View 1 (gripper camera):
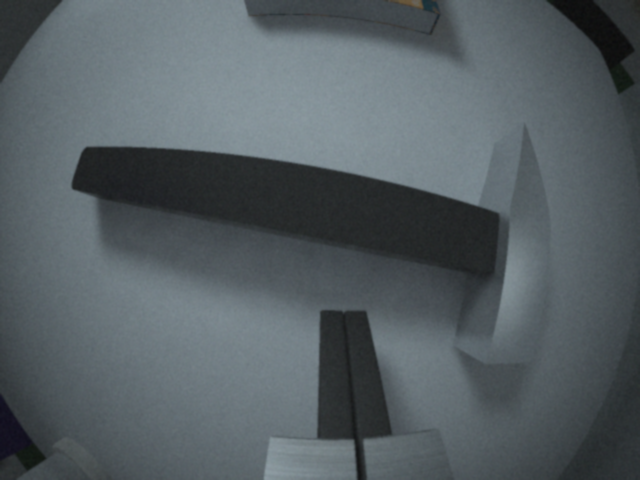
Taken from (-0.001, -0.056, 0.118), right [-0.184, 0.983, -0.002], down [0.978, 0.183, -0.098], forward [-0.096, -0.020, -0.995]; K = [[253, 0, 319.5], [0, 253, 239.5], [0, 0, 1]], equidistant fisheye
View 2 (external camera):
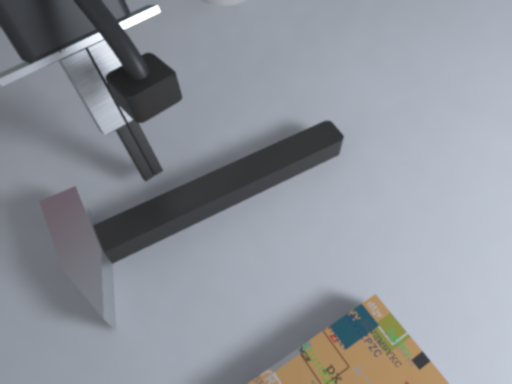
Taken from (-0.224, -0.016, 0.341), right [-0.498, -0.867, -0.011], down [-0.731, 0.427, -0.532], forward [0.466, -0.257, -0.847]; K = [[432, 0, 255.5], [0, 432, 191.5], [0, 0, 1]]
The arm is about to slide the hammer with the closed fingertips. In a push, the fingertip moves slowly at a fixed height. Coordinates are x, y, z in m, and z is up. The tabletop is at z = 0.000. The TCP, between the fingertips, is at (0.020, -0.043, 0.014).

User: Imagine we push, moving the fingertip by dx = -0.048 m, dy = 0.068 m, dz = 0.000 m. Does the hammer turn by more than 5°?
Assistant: Yes

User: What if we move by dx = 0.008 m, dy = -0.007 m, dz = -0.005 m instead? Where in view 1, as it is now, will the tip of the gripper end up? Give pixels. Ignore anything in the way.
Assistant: (322, 330)

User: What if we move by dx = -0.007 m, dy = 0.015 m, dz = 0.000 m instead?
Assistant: (380, 308)

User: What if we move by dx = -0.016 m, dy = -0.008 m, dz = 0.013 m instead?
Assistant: (332, 280)

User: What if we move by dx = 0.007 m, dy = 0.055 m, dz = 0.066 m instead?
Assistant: (558, 406)
